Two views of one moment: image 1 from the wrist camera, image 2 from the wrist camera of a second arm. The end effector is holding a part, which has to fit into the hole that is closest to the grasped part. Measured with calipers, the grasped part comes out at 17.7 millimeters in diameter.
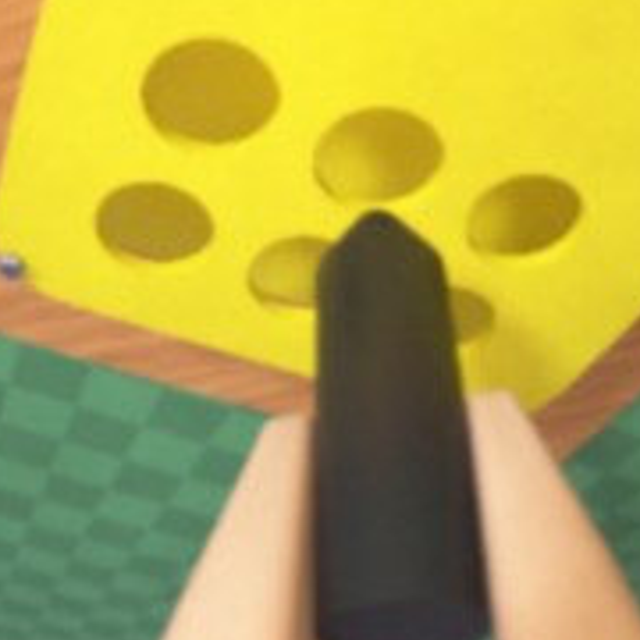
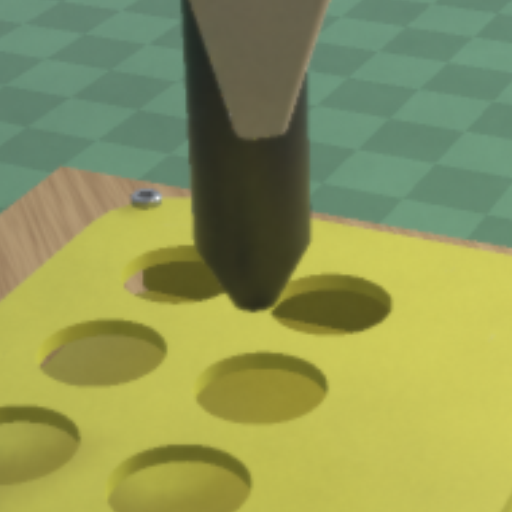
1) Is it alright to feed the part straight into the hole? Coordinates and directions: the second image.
Yes. It's lined up and straight, so slide it straight in.
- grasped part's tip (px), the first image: (377, 226)
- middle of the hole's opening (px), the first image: (379, 163)
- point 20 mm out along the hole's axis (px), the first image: (386, 247)
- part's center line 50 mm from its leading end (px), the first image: (398, 545)
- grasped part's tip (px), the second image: (254, 300)
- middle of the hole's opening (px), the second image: (260, 387)
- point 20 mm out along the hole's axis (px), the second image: (257, 274)
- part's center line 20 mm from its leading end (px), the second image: (250, 183)
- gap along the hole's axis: 14.9 mm
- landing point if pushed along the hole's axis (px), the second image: (257, 383)
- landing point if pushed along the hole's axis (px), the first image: (372, 165)
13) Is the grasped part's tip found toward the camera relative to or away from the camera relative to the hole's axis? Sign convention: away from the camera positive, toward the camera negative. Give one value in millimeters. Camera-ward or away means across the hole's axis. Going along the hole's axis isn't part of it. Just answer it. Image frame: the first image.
0.4
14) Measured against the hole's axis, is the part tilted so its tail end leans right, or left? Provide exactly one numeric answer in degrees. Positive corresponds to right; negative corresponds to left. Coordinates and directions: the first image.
0.2
